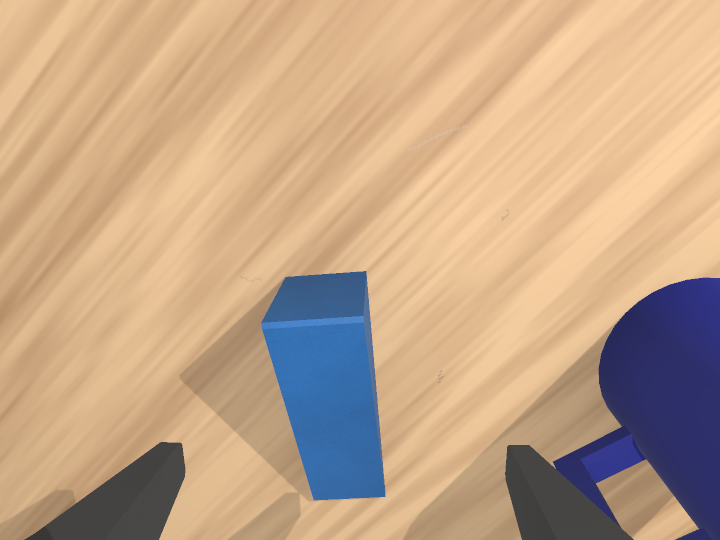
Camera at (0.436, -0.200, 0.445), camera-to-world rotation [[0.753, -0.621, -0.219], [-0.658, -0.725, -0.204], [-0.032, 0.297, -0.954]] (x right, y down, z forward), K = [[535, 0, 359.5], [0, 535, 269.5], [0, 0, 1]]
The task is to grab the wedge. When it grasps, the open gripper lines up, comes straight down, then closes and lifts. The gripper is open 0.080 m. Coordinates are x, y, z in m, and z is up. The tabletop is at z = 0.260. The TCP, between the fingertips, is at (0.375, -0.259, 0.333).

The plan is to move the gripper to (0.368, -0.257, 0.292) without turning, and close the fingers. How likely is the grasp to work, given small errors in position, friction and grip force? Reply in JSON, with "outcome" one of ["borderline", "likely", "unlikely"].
{"outcome": "borderline"}
